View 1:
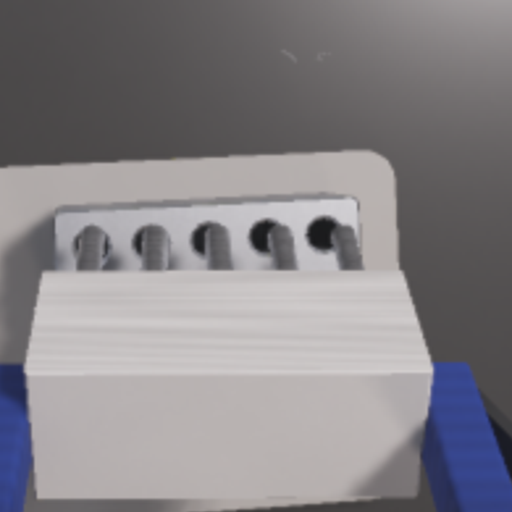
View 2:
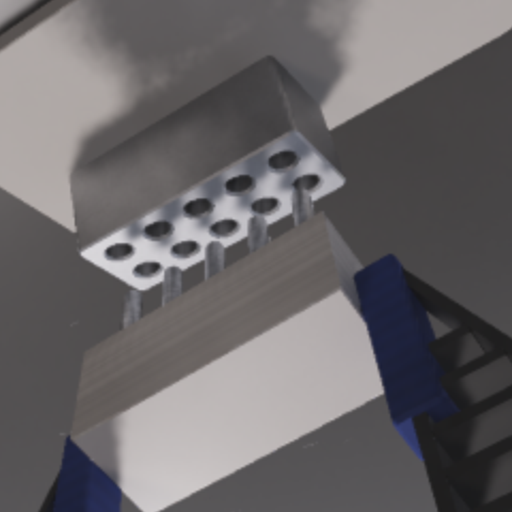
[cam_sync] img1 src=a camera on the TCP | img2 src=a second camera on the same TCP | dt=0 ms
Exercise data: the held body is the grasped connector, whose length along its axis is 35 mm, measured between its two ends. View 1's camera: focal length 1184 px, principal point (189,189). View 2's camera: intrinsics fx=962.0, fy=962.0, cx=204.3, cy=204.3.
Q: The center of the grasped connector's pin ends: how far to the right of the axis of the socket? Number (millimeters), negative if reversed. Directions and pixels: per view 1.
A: 0
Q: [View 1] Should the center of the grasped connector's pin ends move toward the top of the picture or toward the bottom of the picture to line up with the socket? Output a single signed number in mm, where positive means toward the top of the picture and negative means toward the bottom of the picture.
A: -2
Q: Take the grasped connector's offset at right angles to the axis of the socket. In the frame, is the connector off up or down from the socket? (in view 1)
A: up
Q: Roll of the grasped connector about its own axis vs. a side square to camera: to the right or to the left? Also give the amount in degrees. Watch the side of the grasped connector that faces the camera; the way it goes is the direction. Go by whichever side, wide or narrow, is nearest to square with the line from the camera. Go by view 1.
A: Right, 4 degrees
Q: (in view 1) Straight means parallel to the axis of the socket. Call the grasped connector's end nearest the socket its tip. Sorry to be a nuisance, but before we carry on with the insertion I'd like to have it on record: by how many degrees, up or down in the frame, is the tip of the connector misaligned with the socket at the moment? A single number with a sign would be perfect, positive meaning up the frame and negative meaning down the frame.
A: +26°
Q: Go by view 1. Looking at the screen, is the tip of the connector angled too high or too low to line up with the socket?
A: Too high
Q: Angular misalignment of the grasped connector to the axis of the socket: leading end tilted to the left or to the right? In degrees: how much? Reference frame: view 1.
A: Right, 5 degrees
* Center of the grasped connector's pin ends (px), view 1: (217,261)
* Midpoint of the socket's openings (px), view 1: (210,270)
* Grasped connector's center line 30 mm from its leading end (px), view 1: (226,409)
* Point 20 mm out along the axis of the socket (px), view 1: (231,286)
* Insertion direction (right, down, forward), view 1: [-0.10, -0.03, 0.99]
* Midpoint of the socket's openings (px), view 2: (211,219)
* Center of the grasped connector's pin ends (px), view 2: (229,267)
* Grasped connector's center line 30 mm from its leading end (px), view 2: (236,387)
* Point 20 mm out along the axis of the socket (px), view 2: (236,324)
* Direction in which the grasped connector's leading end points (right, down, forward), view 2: [-0.01, -0.47, 0.88]
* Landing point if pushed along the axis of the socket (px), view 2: (218,223)
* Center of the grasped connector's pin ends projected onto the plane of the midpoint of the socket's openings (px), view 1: (209,256)
